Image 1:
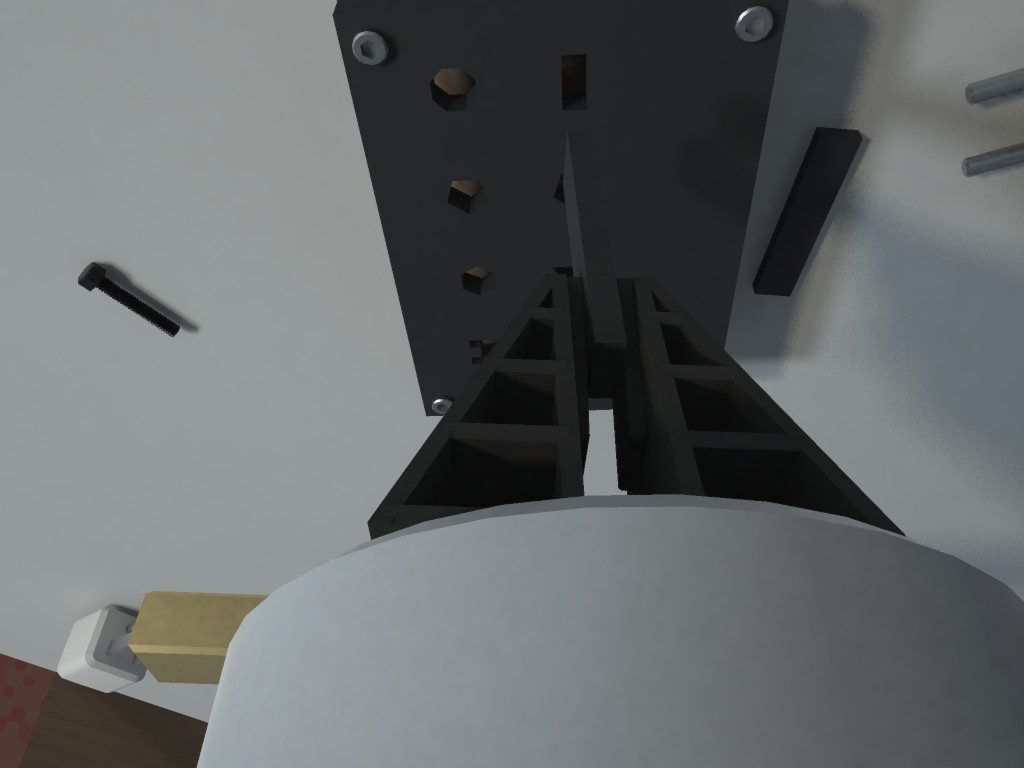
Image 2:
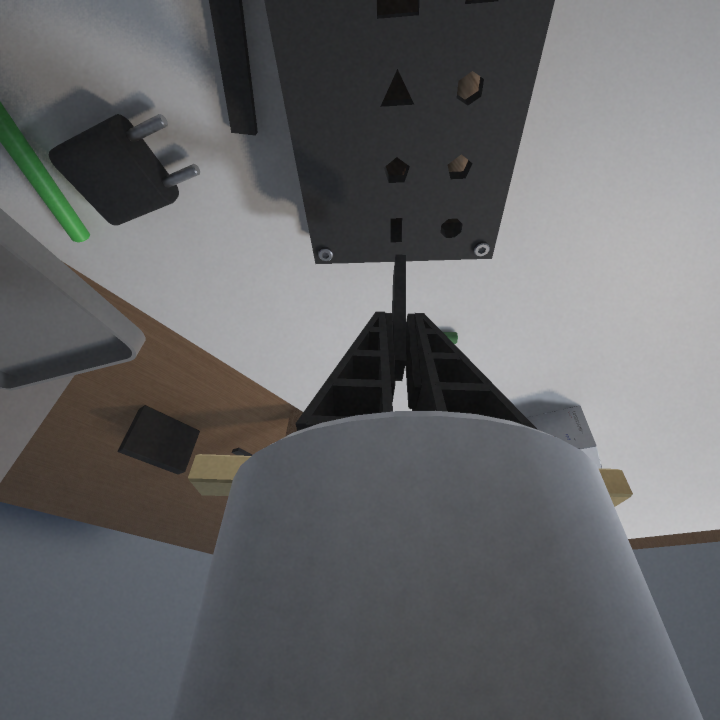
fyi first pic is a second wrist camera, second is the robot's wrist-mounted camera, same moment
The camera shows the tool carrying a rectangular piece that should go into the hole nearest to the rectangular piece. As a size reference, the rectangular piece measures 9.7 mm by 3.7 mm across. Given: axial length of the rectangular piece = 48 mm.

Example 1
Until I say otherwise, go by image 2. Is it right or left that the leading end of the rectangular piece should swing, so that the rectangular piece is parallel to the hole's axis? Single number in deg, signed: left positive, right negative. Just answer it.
2

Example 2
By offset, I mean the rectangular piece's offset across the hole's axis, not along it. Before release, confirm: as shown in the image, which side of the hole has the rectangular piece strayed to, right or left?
Right

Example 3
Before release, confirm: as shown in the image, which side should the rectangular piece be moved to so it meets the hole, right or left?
Left

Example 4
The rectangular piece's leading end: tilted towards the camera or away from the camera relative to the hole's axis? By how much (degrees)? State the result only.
towards, 1°

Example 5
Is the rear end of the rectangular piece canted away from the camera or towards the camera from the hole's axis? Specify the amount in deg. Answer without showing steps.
away, 1°

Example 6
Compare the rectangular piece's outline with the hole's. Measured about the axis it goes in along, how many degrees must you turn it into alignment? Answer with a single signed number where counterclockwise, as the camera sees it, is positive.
+5 degrees
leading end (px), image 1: [576, 156]
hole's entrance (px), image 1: [574, 83]
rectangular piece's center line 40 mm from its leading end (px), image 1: [600, 328]
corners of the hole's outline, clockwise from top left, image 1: [561, 55], [587, 53], [587, 109], [562, 110]
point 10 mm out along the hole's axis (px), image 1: [577, 112]
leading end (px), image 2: [399, 265]
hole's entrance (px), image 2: [396, 230]
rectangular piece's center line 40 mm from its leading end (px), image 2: [397, 350]
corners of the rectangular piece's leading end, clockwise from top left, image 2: [395, 254], [406, 254], [402, 276], [393, 276]
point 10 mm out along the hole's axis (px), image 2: [396, 244]
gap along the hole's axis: 23.7 mm
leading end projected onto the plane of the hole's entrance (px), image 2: [398, 230]
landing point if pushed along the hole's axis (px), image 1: [570, 82]

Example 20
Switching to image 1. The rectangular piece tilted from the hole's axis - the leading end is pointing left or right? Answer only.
left

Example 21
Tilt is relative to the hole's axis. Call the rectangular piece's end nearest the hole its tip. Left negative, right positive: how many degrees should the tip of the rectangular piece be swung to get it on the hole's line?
2°

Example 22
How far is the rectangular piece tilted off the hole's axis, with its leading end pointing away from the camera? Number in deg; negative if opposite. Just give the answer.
1
